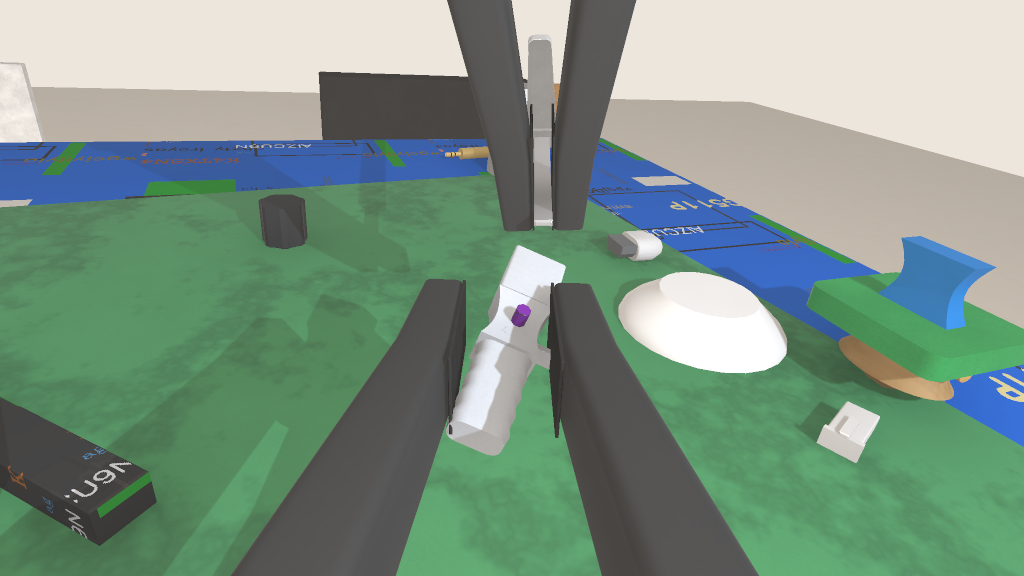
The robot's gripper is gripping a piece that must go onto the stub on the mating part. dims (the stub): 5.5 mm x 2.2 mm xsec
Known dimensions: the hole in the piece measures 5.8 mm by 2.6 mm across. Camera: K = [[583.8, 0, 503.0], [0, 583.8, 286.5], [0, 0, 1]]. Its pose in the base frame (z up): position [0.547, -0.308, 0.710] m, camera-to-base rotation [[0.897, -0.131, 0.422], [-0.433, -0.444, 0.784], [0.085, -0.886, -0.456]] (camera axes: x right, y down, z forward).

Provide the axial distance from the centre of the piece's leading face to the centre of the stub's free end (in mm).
26.4 mm
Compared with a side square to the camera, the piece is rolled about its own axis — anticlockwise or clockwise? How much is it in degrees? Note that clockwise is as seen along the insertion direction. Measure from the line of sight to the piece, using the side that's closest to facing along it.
clockwise, 6°
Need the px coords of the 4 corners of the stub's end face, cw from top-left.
(534, 221), (552, 221), (552, 226), (534, 226)
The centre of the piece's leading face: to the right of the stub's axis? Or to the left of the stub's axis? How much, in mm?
left, 2.4 mm
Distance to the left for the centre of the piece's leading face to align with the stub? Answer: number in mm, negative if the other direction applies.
-2.4
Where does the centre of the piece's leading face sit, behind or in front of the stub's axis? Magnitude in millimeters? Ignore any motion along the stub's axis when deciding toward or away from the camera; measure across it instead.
in front, 4.8 mm
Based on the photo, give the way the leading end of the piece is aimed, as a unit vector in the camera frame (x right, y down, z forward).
[0.26, -0.64, 0.73]
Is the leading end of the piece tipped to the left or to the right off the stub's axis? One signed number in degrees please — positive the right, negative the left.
13
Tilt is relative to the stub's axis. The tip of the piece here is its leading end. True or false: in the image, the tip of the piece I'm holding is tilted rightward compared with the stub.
True
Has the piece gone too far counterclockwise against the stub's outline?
No
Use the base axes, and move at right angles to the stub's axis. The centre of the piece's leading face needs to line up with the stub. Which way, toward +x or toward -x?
+x
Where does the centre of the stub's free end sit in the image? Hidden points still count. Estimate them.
(543, 224)
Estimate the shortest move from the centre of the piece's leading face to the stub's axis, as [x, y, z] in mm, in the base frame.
[3.2, -0.3, -4.3]
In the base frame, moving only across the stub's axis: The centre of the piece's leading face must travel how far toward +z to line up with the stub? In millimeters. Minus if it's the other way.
-4.3
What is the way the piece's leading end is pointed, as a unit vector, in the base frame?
[0.62, 0.74, 0.25]
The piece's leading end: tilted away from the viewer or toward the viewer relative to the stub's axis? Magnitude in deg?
away, 1°
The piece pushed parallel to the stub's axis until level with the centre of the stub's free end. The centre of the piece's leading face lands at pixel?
(535, 210)
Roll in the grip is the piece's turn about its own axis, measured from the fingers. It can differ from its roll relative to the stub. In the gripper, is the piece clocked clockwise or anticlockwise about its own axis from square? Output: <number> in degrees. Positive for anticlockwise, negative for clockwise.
-18
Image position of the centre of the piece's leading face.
(535, 268)
